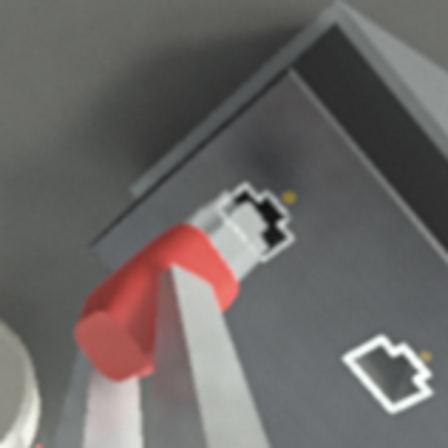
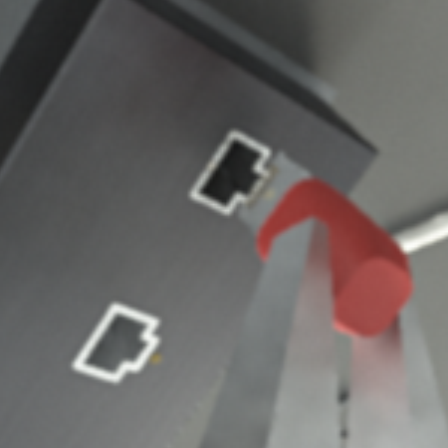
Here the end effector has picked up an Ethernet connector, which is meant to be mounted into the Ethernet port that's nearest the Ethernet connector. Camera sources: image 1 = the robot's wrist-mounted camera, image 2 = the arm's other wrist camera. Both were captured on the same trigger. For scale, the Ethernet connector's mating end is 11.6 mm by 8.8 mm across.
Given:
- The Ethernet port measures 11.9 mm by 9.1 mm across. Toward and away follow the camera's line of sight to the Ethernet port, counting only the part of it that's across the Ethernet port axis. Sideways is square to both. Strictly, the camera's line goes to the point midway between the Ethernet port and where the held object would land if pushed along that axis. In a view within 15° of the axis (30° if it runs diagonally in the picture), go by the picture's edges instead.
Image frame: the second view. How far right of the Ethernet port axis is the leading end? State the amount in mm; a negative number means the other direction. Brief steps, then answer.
Leading end at (272, 191), Ethernet port at (230, 173)
Gap along the axis ≈ 9.8 mm
Pushed straight in, it lands at (251, 166)
Its miss has a component of 21.0 px right
Scale that way ≈ 5.95 px/mm
Offset = 21.0 / 5.95 = 3.5 mm
Final answer: 3.5
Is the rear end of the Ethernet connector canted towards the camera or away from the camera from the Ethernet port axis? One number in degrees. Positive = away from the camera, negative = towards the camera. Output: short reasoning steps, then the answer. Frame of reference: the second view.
Leading end at (272, 191)
30 mm back along its center line: (346, 270)
If it were straight, that would be at (350, 289)
The difference has a component of 16.0 px towards the camera
At about 5.49 px/mm, that's 16.0 / 5.49 = 2.9 mm
Its rear end leans asin(2.9 / 30) = 6° that way, so its leading end points away from the camera
Final answer: -6
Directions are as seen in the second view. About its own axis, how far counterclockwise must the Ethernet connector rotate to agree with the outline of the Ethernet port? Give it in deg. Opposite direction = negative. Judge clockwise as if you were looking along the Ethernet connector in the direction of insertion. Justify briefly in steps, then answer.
Across its leading end, its midline runs from (251, 220) to (293, 162)
Matched to the Ethernet port, that would run from (253, 221) to (291, 161)
So it's rolled about 4° clockwise
Final answer: 4
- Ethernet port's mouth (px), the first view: (254, 223)
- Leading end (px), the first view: (234, 227)
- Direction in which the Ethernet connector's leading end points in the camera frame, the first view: [0.51, -0.52, 0.69]
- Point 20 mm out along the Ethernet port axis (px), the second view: (273, 229)
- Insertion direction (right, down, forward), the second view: [-0.41, -0.53, 0.74]
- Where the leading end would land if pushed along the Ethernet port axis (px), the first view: (254, 203)
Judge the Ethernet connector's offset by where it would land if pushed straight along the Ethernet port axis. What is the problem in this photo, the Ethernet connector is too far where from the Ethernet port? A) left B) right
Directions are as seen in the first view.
A
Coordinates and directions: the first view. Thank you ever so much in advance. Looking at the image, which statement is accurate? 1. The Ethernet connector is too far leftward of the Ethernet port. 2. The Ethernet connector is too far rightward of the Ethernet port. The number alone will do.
1
